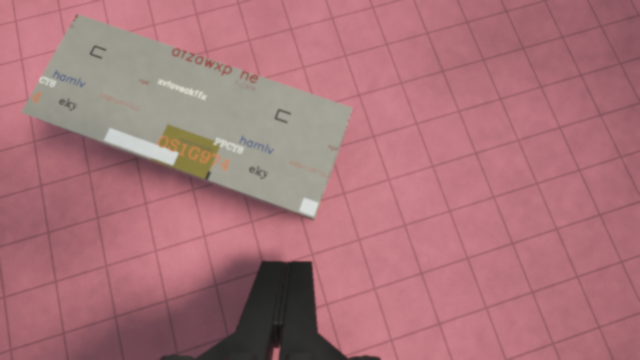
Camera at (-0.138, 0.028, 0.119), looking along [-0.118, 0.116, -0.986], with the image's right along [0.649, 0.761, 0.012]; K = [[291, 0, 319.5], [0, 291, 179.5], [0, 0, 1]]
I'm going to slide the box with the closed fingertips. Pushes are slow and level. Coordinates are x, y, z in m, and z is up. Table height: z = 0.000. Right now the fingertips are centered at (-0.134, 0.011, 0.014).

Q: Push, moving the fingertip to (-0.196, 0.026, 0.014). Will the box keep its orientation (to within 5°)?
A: No
